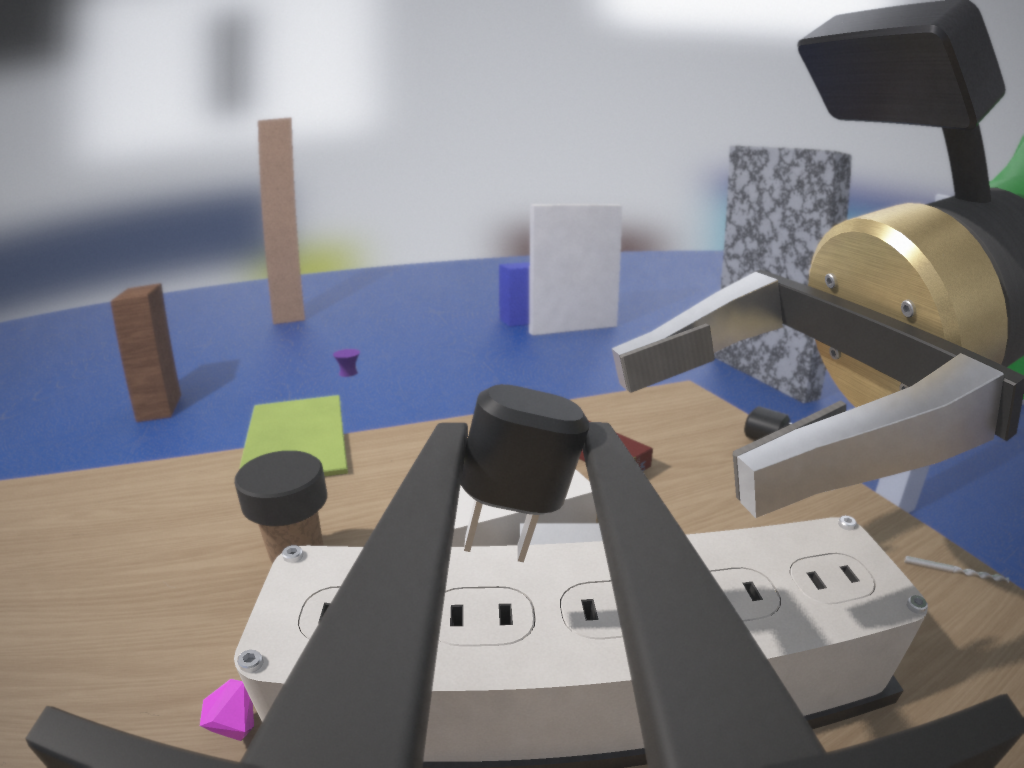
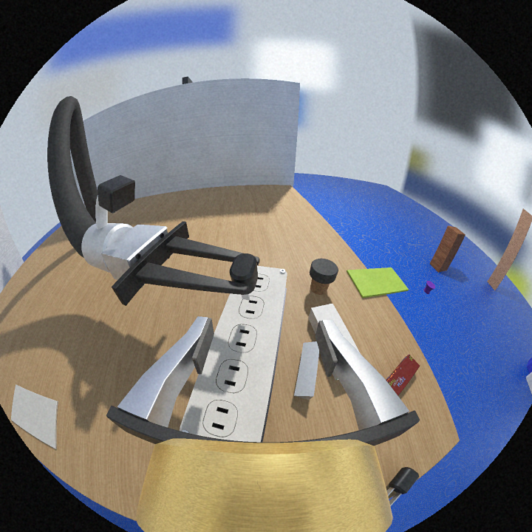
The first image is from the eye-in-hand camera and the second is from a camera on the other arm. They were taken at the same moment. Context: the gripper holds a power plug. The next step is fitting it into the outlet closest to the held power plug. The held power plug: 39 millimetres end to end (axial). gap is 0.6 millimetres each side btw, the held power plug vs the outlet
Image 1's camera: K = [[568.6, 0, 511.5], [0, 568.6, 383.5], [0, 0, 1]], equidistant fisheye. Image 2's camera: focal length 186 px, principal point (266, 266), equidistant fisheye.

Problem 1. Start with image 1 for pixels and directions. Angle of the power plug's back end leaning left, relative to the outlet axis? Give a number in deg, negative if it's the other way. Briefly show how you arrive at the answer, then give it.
Leading end at (493, 549)
30 mm back along its center line: (525, 440)
If it were straight, that would be at (491, 437)
The difference has a component of 33.7 px right
At about 4.75 px/mm, that's 33.7 / 4.75 = 7.1 mm
Its back end leans asin(7.1 / 30) = 14° that way, so its leading end points left
So: -14
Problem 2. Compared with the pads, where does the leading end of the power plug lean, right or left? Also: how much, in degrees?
Left, 14°
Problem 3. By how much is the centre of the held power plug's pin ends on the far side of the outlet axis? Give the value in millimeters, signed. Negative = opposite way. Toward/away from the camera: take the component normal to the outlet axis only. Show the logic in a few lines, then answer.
Image 1: leading end at (493, 549), outlet at (481, 614)
Image 2: leading end at (248, 292), outlet at (251, 306)
Let g be the gap along the axis, d the offset away from image 1's camera, and s the offset to the right in image 1
s ≈ 3.7 mm
In image 1 it looks 15.4 mm out along the axis: 0.71 g + 0.71 d - 0.01 s = 15.4
In image 2 it looks -2.3 mm across the axis (right is positive): 0.97 d - 0.25 s = -2.3
Solving: g = 23.2 mm, d = -1.4 mm
So: -1.4
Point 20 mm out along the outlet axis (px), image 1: (478, 556)
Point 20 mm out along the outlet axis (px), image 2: (250, 292)
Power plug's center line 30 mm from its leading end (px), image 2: (244, 272)
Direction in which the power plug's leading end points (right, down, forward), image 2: [0.02, 0.62, 0.79]
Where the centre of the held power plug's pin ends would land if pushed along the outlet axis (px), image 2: (249, 309)
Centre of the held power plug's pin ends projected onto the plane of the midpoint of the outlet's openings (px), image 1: (495, 618)
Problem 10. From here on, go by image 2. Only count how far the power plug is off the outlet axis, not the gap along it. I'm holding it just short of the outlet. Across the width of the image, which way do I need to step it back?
To the right.
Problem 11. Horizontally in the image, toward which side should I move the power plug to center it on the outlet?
The right.
